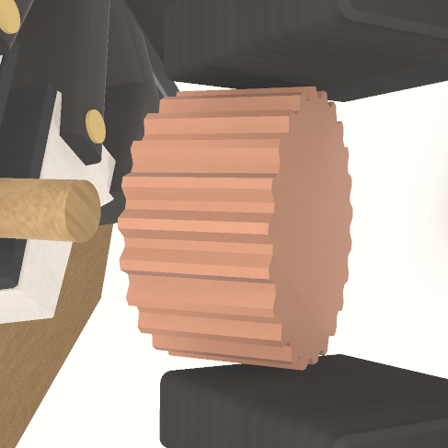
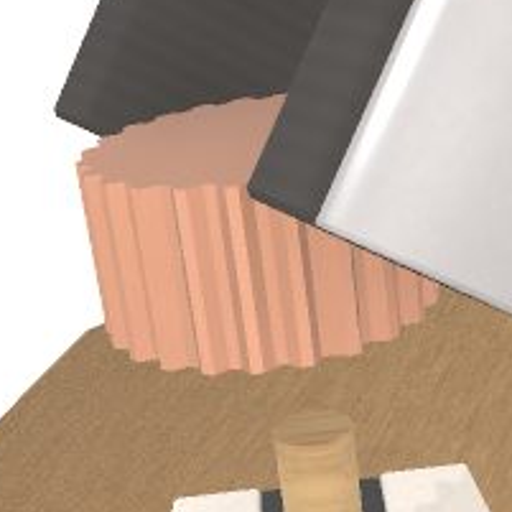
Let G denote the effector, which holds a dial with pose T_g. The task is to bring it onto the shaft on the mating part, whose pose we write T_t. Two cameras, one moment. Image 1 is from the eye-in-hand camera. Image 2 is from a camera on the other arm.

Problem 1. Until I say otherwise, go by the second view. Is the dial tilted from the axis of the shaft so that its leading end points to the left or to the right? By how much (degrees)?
0°
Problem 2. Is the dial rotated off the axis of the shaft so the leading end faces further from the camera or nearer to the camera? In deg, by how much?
0°
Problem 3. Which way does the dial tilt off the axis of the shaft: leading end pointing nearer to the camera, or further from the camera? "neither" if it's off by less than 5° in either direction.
neither
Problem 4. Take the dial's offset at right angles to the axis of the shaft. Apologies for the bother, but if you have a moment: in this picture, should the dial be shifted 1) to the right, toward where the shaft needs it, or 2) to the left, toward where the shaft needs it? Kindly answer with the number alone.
1
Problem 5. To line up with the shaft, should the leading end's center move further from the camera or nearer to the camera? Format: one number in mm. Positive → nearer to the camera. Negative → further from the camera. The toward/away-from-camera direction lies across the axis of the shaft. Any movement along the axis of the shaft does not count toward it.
0
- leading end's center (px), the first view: (187, 224)
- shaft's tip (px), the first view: (83, 211)
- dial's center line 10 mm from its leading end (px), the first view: (279, 227)
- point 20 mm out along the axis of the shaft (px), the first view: (259, 218)
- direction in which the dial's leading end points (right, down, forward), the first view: [-0.92, -0.04, 0.39]
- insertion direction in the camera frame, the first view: [-0.92, -0.05, 0.39]
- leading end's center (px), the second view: (271, 303)
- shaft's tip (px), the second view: (312, 427)
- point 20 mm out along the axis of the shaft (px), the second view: (283, 197)
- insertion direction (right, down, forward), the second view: [0.14, 0.92, 0.38]
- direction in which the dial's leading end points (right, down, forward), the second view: [0.13, 0.91, 0.39]
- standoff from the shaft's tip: 11 mm
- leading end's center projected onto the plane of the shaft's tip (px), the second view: (288, 430)
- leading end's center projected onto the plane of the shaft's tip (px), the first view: (92, 219)
